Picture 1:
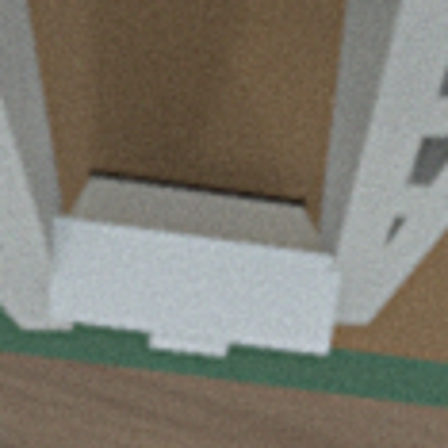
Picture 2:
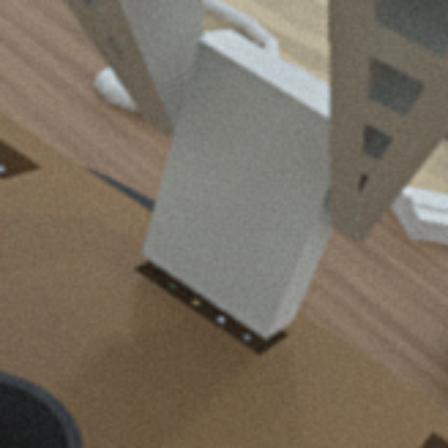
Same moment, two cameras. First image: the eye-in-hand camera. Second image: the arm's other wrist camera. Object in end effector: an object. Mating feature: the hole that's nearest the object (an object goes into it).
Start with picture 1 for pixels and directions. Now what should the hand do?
It's lined up and straight, so guide it straight in.

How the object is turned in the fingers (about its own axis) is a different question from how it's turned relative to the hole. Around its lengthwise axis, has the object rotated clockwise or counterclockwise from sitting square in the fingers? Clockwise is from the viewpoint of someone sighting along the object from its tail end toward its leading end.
Clockwise

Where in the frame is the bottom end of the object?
(193, 229)

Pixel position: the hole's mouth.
(194, 226)

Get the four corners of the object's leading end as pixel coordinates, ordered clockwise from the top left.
(91, 176), (301, 206), (290, 280), (86, 251)

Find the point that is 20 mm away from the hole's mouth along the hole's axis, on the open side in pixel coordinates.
(196, 264)

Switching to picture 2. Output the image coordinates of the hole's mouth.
(211, 301)

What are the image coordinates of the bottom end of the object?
(217, 289)

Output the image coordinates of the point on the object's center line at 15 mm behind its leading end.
(253, 185)

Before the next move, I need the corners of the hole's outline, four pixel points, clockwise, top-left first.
(132, 268), (167, 252), (290, 334), (260, 356)

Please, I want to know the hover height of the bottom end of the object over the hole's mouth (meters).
0.002

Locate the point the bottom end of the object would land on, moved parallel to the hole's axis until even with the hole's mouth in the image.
(212, 302)

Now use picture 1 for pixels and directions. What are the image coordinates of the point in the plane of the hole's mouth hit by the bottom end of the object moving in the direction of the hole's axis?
(193, 226)

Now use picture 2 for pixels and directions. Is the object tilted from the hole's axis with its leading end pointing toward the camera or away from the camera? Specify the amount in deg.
0°
